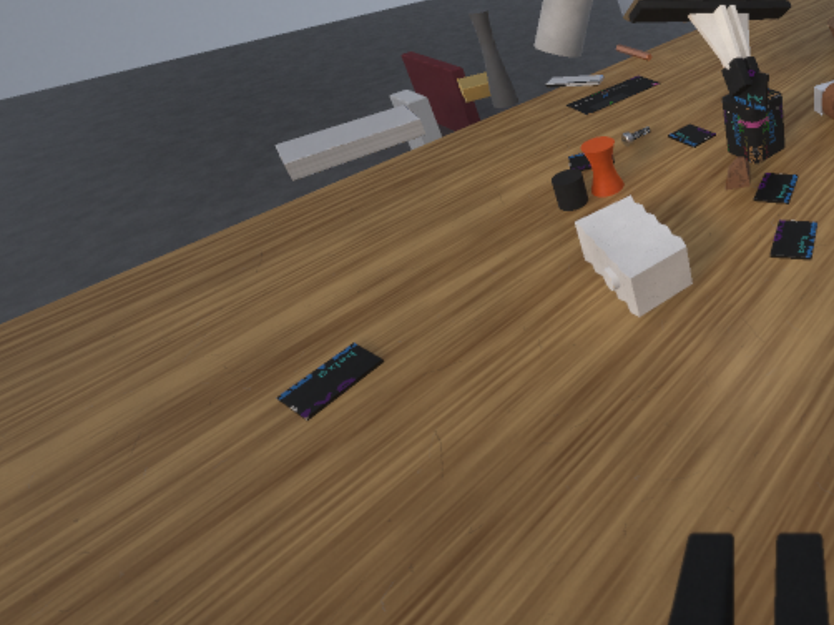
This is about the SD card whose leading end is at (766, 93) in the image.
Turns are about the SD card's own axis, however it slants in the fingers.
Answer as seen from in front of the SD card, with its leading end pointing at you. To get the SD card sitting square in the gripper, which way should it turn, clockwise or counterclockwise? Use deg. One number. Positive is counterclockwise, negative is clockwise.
1
